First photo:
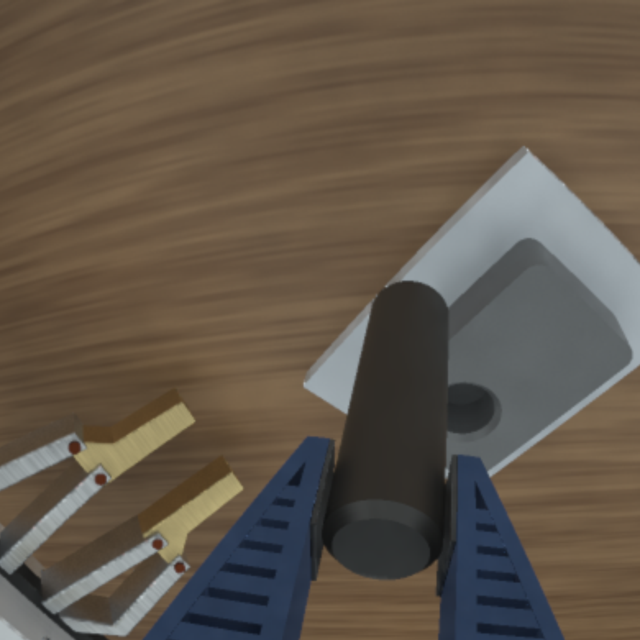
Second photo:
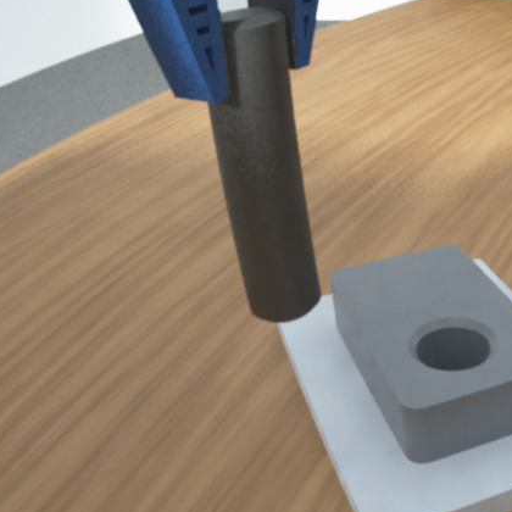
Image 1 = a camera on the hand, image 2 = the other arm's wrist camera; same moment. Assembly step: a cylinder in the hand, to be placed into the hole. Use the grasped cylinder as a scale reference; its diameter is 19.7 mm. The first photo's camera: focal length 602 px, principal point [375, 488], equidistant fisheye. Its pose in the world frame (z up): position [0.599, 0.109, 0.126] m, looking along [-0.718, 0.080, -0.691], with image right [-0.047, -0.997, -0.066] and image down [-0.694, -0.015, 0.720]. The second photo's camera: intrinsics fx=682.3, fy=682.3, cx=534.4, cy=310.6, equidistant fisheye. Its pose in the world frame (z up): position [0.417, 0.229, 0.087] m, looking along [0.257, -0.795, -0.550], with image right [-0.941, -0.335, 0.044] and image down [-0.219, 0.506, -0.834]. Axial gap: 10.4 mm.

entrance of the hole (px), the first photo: [463, 413]
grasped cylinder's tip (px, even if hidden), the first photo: [410, 311]
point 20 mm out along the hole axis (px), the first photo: [465, 457]
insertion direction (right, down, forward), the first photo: [0.07, -0.72, 0.69]
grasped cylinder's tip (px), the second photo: [286, 305]
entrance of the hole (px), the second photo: [452, 342]
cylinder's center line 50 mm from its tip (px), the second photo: [253, 126]
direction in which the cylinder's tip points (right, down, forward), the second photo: [-0.03, 0.82, 0.58]
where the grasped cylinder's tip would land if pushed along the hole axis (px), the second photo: [292, 337]
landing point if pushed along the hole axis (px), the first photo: [411, 293]
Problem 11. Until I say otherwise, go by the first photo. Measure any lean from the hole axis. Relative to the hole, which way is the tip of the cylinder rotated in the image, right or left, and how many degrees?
Right, 2.2 degrees
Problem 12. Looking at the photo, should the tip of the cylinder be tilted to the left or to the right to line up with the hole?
To the left.
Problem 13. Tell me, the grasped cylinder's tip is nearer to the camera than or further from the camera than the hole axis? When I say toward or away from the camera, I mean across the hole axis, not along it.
nearer
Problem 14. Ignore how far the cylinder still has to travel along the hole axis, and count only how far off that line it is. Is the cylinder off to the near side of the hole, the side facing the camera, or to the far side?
near
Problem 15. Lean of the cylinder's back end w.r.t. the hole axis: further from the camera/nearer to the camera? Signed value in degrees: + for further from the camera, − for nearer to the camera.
-0.4
